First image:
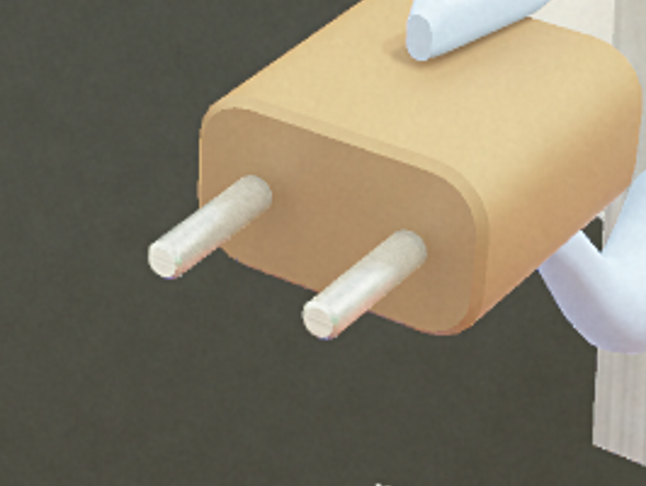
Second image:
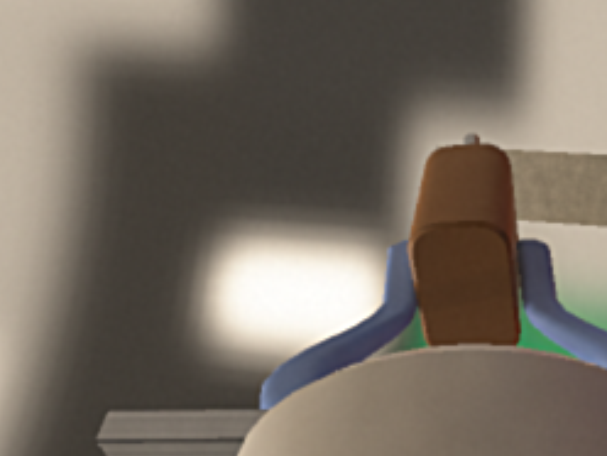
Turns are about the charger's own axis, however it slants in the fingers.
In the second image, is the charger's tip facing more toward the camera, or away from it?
Away
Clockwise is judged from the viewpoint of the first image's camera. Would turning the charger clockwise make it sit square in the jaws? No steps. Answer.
No
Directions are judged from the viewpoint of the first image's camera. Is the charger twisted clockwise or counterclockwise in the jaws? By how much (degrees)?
Clockwise, 6°
